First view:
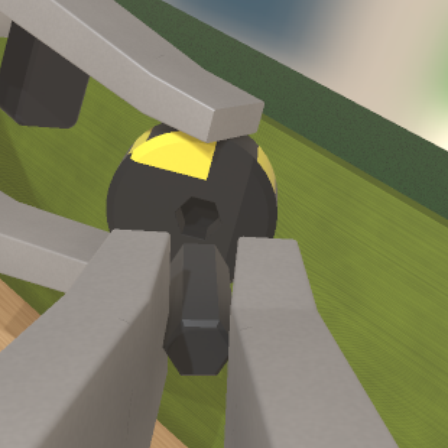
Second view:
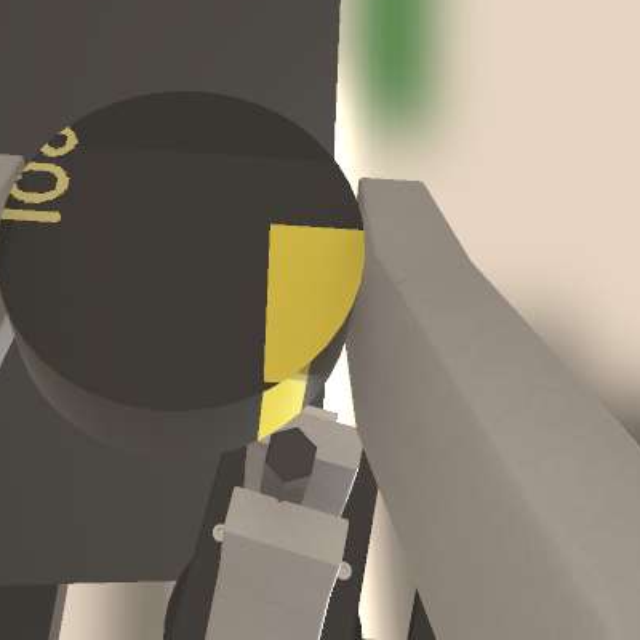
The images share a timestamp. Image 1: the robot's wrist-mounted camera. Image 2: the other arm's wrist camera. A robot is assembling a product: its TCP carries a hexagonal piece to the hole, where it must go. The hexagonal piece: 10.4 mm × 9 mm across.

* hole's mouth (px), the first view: [198, 218]
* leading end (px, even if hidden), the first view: [198, 266]
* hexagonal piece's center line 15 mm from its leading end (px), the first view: [199, 310]
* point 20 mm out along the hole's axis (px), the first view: [190, 251]
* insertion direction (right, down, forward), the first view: [0.04, -0.29, 0.96]
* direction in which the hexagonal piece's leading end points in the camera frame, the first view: [-0.06, -0.31, 0.95]
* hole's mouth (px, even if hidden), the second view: [185, 281]
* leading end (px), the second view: [291, 453]
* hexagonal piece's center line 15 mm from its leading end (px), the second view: [286, 472]
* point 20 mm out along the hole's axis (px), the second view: [187, 347]
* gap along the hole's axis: 64.9 mm
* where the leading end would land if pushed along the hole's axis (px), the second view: [324, 279]
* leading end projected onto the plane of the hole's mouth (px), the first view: [222, 152]
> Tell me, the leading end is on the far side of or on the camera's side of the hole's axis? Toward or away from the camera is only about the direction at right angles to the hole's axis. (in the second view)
far side
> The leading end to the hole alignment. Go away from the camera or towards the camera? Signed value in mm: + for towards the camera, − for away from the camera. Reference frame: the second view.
2.1
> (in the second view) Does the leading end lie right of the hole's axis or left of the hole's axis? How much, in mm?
18.7 mm right
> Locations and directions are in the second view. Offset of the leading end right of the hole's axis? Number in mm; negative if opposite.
18.7
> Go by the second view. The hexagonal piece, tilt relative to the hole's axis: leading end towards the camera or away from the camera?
towards
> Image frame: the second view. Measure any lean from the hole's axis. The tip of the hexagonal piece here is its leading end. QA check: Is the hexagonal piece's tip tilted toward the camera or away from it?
The tip is tilted 6° toward the camera.
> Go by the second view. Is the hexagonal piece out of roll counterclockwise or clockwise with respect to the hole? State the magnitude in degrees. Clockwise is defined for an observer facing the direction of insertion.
12° counterclockwise
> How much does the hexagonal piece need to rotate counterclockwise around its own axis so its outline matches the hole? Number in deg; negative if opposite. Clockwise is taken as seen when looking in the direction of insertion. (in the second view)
-12
